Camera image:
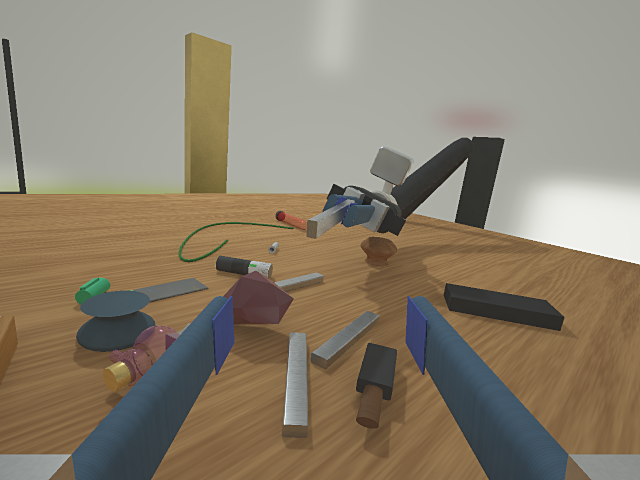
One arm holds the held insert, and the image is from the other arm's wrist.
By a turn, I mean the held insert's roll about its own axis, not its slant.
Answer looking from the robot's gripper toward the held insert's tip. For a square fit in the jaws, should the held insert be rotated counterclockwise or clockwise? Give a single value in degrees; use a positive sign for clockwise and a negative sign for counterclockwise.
-18

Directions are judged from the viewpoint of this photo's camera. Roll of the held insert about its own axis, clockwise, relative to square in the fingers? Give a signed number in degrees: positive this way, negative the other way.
-18
